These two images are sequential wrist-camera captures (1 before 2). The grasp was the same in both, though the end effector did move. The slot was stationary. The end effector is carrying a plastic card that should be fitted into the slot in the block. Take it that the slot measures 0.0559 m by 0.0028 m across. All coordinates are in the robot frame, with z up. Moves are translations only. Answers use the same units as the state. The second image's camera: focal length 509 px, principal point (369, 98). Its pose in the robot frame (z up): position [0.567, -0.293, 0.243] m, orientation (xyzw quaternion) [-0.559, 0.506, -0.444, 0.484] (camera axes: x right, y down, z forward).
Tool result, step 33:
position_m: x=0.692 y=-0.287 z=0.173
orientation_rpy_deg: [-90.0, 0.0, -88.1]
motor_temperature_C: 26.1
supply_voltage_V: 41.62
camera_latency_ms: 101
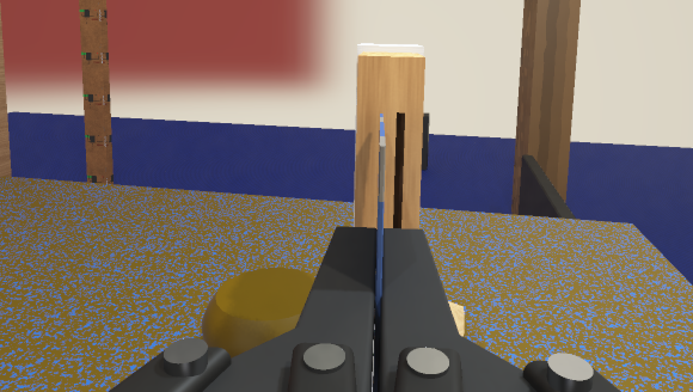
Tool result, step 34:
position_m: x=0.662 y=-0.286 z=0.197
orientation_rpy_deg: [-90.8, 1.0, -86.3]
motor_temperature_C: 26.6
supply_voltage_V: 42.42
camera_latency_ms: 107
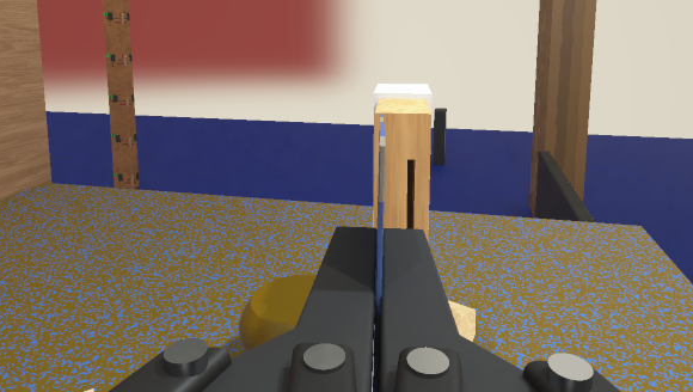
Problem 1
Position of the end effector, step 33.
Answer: x=0.692 y=-0.287 z=0.173
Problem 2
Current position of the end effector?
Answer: x=0.662 y=-0.286 z=0.197
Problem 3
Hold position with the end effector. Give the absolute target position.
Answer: x=0.662 y=-0.286 z=0.197
